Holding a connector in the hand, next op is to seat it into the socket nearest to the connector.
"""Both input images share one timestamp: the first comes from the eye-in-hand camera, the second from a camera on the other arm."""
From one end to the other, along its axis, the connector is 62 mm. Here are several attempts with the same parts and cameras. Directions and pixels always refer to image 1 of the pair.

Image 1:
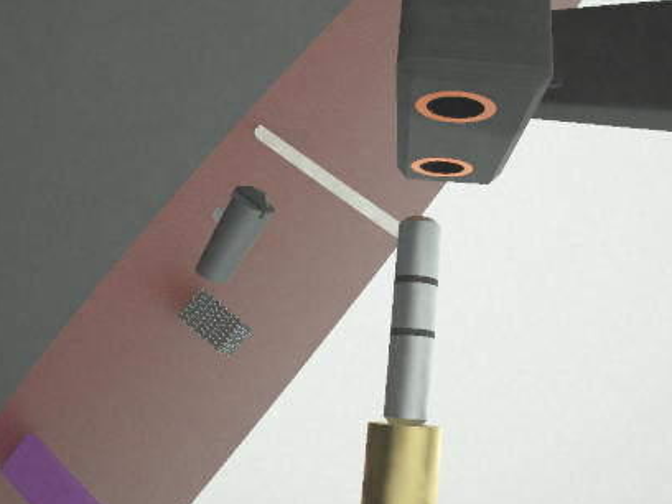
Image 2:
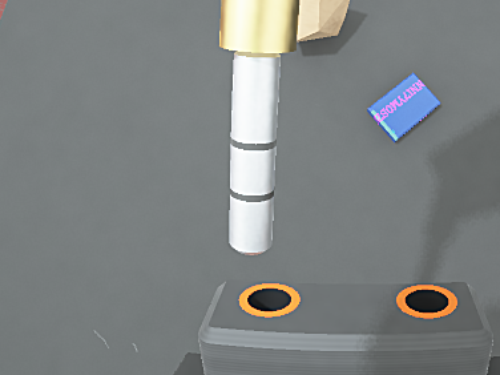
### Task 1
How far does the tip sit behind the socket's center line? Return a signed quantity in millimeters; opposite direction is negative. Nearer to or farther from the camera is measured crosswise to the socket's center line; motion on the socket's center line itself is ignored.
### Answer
2.7

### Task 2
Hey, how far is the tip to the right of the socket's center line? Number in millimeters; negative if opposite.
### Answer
-2.7
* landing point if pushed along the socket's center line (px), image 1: (423,171)

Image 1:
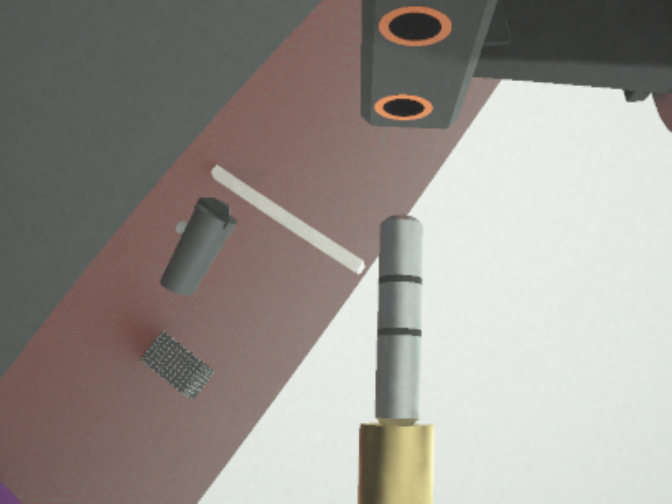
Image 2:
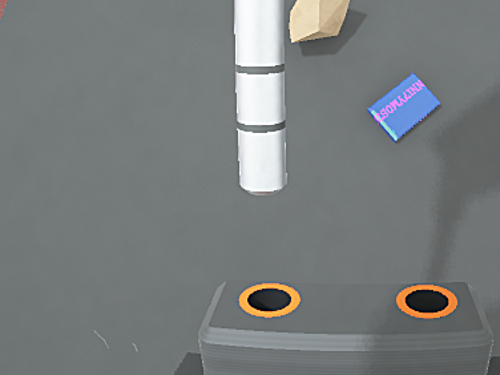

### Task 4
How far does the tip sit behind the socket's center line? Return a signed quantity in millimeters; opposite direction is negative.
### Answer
0.0

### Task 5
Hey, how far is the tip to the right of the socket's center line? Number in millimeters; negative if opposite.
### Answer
0.0
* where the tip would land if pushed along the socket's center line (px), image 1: (403,107)

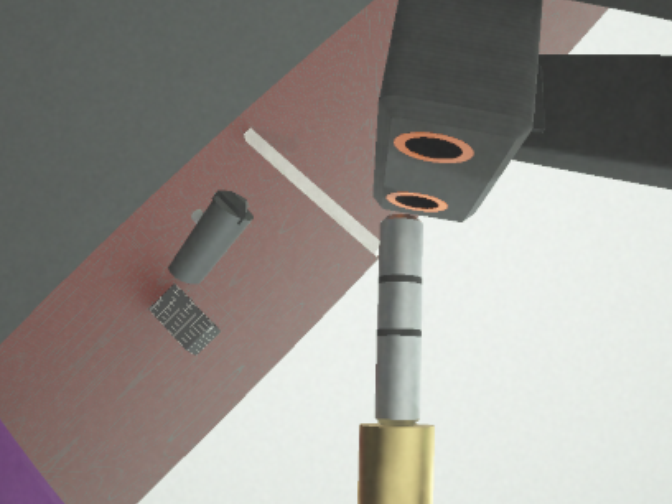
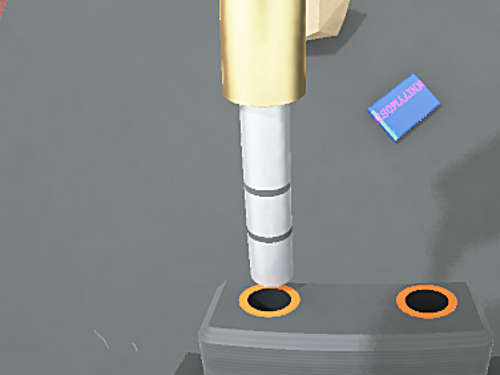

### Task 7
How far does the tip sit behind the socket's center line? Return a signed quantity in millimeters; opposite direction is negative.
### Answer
-0.4

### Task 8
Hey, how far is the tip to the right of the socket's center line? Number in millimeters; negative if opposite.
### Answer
-1.8
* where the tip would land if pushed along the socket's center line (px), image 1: (404,199)

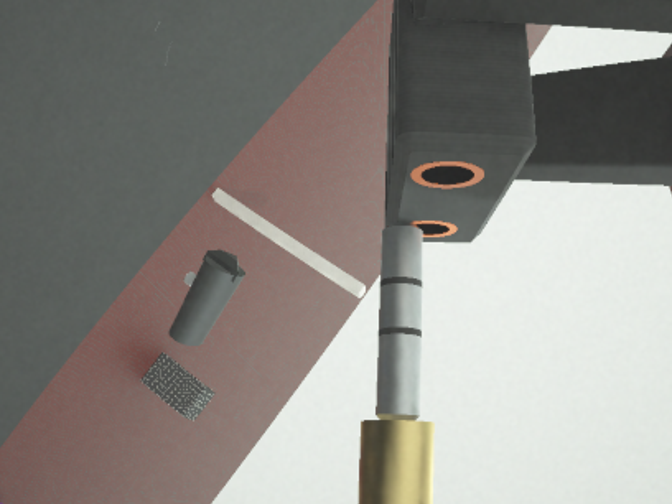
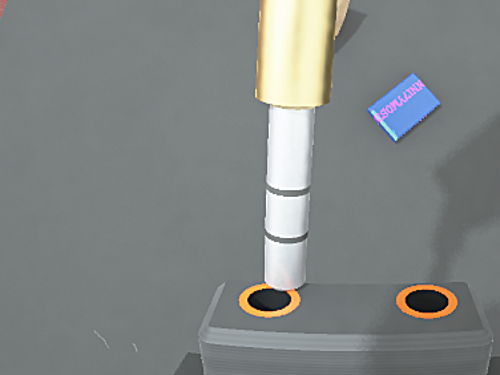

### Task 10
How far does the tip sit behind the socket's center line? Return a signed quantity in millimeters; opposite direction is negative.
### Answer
-2.1

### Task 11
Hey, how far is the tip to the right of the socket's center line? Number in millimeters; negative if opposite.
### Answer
-4.1
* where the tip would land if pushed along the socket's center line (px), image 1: (402,224)

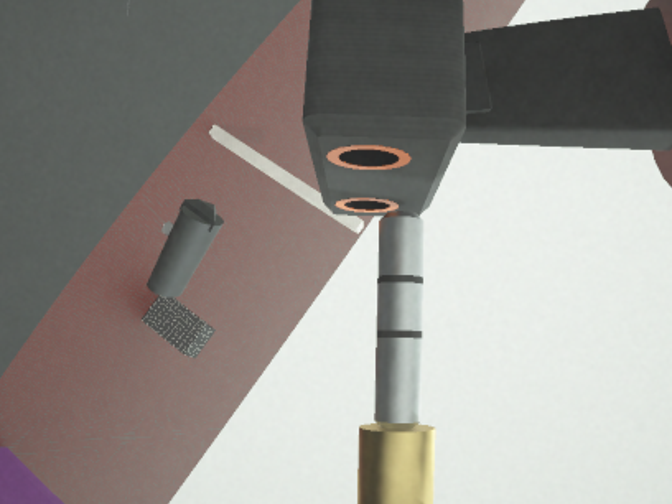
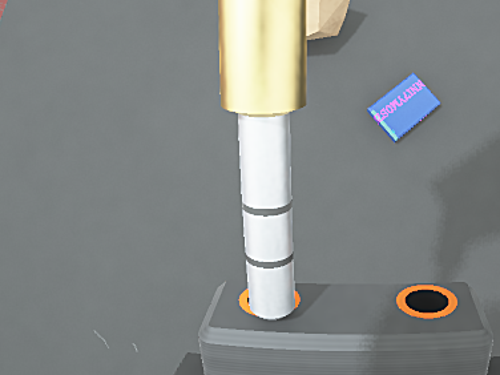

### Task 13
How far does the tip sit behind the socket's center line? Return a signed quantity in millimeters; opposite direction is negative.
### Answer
-1.1

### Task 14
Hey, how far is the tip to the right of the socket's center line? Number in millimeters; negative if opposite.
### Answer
5.0
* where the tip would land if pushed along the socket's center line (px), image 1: (401,204)
